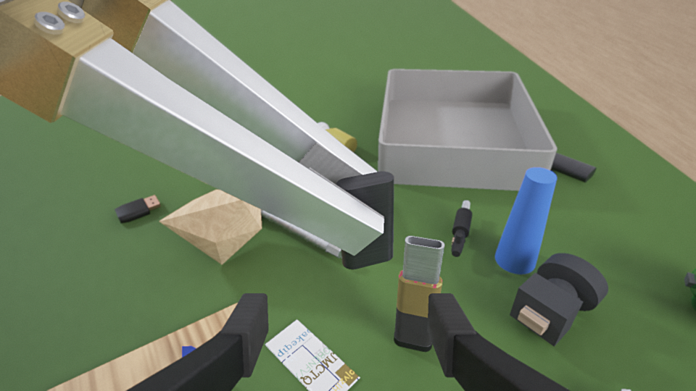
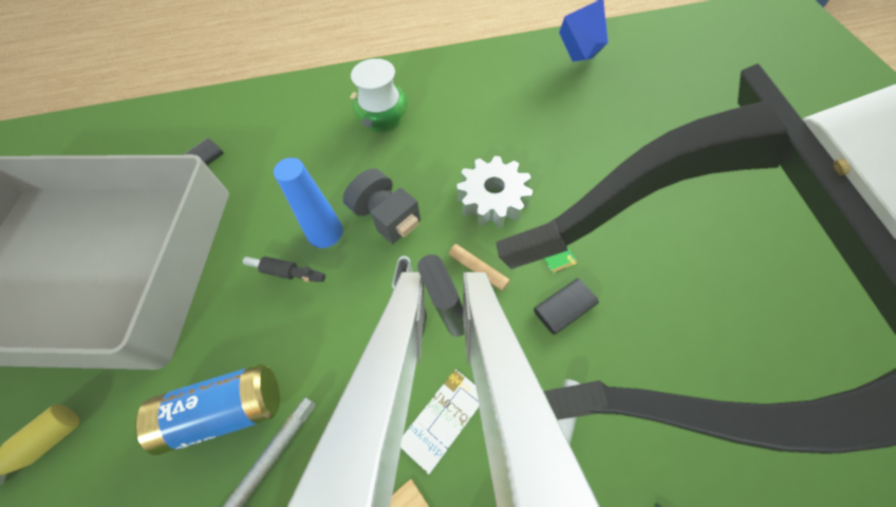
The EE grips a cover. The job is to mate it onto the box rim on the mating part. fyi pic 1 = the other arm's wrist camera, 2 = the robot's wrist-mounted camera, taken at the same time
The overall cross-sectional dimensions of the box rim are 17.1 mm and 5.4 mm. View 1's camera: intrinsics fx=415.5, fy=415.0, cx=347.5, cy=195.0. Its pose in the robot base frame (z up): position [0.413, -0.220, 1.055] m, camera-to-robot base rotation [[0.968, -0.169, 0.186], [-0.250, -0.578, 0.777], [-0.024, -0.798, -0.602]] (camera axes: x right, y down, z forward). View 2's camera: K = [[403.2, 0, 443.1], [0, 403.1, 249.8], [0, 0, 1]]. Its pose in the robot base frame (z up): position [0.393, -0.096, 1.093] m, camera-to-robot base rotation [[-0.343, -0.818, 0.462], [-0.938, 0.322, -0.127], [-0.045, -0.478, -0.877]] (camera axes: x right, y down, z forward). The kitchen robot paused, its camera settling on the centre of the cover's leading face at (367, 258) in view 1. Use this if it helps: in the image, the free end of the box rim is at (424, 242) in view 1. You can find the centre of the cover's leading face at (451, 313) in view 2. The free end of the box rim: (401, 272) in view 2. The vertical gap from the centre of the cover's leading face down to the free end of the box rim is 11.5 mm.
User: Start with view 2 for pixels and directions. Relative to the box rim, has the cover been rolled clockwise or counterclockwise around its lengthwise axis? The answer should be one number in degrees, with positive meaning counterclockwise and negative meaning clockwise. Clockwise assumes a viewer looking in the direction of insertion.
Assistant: 33

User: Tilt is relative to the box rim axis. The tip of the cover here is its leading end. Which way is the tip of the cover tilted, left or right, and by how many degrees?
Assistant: Right, 7 degrees

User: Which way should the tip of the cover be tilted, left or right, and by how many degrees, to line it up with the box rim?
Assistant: Left, 7 degrees

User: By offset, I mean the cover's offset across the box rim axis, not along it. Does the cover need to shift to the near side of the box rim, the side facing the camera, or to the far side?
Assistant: far

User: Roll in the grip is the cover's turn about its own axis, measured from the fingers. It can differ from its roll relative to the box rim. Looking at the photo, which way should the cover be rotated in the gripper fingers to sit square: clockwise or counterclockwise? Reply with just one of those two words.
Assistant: clockwise

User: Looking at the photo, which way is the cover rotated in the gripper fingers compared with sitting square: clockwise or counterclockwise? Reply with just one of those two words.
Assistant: counterclockwise

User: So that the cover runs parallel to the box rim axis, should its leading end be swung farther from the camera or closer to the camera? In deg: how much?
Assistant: Closer, 1 degree

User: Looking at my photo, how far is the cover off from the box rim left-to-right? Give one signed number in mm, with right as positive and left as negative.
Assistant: +17 mm

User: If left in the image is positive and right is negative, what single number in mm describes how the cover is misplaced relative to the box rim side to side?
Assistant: -17 mm
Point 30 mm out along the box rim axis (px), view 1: (431, 187)
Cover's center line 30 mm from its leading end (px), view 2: (439, 286)
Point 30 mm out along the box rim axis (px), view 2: (390, 239)
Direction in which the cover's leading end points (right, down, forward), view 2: [0.15, 0.44, 0.88]
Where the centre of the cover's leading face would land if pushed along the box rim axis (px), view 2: (452, 322)
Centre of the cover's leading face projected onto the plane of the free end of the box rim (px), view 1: (367, 279)

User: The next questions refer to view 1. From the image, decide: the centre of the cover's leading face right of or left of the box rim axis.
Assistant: Left

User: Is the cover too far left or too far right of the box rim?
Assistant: left
